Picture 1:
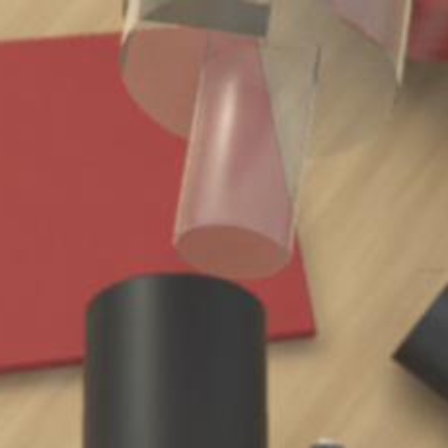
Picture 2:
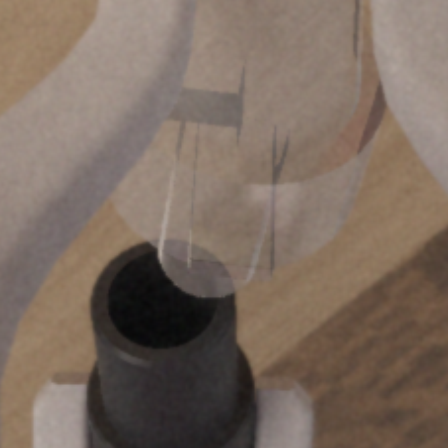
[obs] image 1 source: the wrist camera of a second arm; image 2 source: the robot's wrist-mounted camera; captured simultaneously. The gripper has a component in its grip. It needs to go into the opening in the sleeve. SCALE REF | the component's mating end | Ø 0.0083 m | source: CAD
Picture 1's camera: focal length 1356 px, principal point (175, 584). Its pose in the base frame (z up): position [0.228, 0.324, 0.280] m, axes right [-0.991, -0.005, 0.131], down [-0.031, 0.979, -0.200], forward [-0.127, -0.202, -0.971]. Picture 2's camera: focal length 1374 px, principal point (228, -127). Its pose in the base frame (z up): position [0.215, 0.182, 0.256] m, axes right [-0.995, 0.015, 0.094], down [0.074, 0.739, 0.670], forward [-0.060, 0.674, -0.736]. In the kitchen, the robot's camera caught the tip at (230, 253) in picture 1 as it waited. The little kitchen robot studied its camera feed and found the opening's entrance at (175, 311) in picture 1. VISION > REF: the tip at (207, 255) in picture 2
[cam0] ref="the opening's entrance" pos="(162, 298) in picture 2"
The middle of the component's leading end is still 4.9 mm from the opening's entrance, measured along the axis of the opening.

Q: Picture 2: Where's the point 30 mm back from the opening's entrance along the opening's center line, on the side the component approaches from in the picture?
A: (141, 58)

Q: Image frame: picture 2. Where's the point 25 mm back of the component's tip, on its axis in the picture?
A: (251, 56)

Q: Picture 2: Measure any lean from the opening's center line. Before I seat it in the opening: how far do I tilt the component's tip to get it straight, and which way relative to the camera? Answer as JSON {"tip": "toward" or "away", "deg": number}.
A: {"tip": "toward", "deg": 2}

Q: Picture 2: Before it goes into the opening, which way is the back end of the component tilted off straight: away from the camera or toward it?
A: The back end is tilted 2° toward the camera.

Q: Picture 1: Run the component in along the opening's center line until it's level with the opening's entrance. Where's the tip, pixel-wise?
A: (231, 317)

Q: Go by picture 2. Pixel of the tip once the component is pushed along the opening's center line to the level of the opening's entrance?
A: (209, 288)

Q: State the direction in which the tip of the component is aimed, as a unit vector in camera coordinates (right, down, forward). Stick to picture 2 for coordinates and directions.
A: [-0.14, 0.75, 0.65]

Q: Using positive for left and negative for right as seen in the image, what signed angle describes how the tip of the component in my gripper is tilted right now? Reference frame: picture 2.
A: 9°

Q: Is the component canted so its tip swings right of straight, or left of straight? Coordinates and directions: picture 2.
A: Left

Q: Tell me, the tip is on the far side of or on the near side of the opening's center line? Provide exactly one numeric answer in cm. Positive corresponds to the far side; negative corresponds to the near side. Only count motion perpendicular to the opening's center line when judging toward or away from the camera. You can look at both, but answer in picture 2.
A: 0.05

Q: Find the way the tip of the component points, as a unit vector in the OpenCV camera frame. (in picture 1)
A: [-0.15, 0.96, -0.23]

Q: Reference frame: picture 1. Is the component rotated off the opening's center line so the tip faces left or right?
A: left
